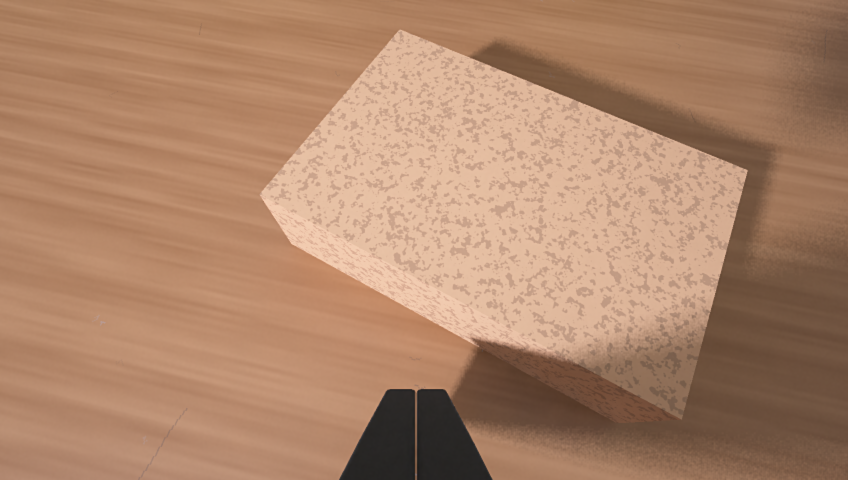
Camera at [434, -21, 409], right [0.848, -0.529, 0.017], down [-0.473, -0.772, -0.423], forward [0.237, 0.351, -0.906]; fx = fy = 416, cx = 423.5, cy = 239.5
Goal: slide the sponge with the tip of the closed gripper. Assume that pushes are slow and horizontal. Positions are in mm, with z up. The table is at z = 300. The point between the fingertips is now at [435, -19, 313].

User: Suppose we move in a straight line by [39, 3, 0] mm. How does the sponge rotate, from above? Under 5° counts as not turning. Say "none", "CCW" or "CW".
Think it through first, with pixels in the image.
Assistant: The push goes from [416, 420] to [551, 313].
In the image, it goes mostly right.
The center of mass is at [499, 210].
The push's line passes below the center of mass.
Pushing right, below the center of mass, turns it counterclockwise.
Answer: CCW
